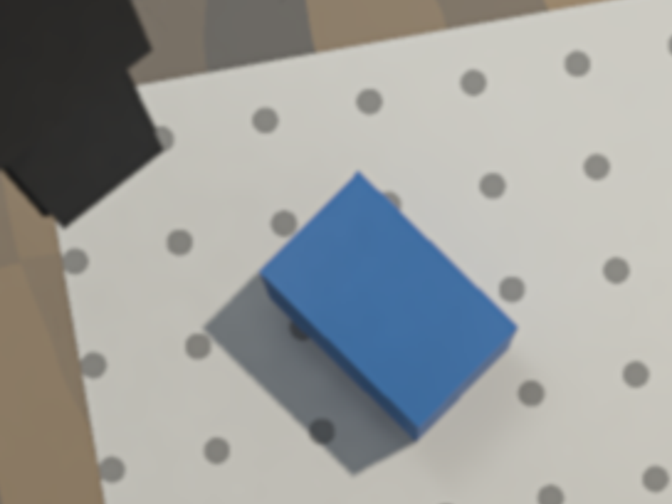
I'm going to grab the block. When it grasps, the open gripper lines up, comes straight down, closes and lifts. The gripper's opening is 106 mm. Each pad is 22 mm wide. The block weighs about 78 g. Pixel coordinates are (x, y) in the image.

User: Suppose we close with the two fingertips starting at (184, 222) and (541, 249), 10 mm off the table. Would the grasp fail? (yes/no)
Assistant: yes
